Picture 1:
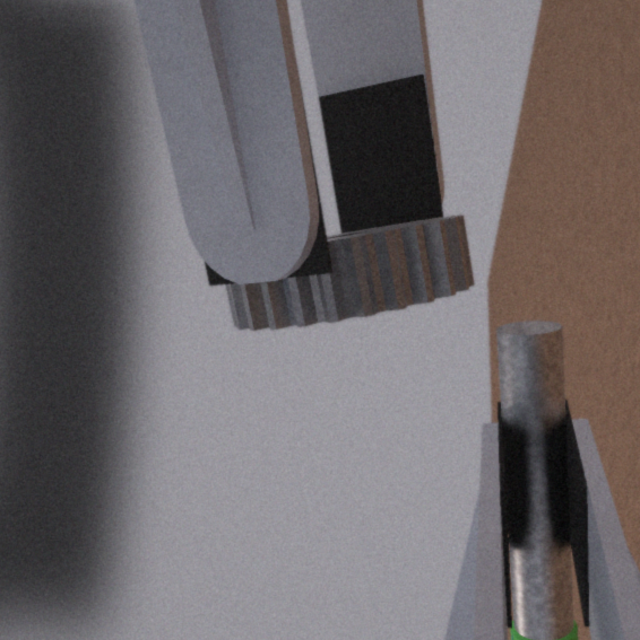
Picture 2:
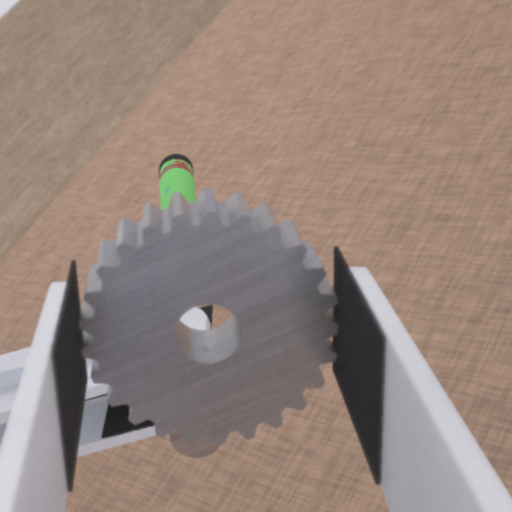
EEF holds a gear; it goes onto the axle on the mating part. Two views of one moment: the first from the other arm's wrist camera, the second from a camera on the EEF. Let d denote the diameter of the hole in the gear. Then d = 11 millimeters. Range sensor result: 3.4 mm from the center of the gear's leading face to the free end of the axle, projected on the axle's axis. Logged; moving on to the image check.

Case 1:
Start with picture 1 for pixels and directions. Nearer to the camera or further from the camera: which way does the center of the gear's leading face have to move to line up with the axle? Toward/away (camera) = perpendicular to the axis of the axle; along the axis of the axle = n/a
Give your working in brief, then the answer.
Picture 1: leading end at [355, 303], axle at [529, 327]
Picture 2: leading end at [203, 303], axle at [196, 437]
Let g be the gap along the axis, d the offset away from picture 1's camera, and s the offset to the right in picture 1
s ≈ -29.1 mm
In picture 1 it looks 6.0 mm out along the axis: 0.98 g + 0.21 d + 0.02 s = 6.0
In picture 2 it looks 3.2 mm across the axis (right is positive): 0.92 d + 0.4 s = 3.2
Solving: g = 3.3 mm, d = 16.1 mm
=> Nearer

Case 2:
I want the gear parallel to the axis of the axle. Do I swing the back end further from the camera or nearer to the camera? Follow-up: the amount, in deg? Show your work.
Leading end at [355, 303]
10 mm back along its center line: [345, 248]
If it were straight, that would be at [349, 248]
The difference has a component of 0.4 px further from the camera
At about 0.8 px/mm, that's 0.4 / 0.8 = 0.5 mm
Its back end leans asin(0.5 / 10) = 3° that way, so its leading end points nearer to the camera
=> 3° nearer

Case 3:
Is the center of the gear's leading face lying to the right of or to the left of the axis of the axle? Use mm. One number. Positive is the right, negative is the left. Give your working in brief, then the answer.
Leading end at [355, 303], axle at [529, 327]
Gap along the axis ≈ 3.4 mm
Pushed straight on, it lands at [357, 321]
Its miss has a component of 170.5 px to the left
Scale that way ≈ 5.85 px/mm
Offset = 170.5 / 5.85 = 29.1 mm
=> -29.1

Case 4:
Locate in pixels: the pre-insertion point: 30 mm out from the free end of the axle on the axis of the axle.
[519, 135]

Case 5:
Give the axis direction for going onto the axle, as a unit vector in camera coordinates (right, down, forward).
[0.08, 0.97, 0.24]

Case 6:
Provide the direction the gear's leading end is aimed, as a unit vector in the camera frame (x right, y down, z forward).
[0.17, 0.97, 0.19]

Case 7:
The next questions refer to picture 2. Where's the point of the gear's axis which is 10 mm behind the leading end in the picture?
[207, 327]

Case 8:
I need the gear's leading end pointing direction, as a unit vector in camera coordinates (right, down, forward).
[0.07, -0.33, 0.94]

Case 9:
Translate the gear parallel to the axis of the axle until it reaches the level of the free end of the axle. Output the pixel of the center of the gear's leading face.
[202, 293]
